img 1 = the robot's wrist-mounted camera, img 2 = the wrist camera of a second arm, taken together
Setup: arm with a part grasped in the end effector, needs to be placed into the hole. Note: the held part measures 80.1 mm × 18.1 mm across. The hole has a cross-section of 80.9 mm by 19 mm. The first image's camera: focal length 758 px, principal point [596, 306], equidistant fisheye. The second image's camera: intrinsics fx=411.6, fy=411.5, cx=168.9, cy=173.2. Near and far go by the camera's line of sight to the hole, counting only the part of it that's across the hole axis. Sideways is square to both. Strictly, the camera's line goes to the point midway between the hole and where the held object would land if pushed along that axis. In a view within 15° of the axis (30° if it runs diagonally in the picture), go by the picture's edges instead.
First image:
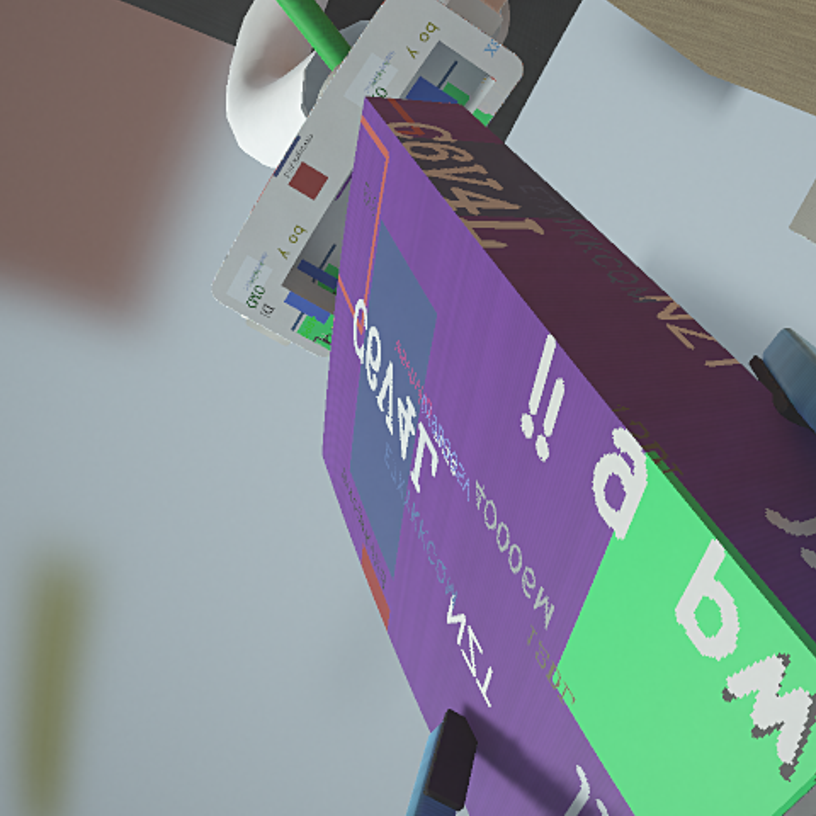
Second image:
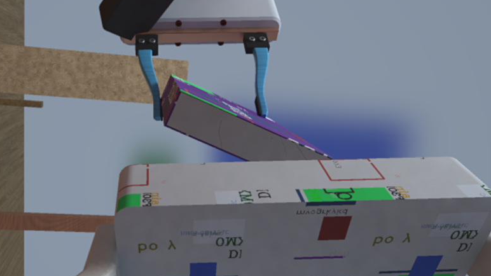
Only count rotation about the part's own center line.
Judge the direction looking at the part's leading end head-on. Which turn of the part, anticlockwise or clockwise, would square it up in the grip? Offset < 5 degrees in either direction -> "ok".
Anticlockwise
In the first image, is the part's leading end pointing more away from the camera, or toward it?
Away
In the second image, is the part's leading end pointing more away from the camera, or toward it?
Toward
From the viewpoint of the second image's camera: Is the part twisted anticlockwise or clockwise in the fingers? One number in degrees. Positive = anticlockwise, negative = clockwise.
-24.8
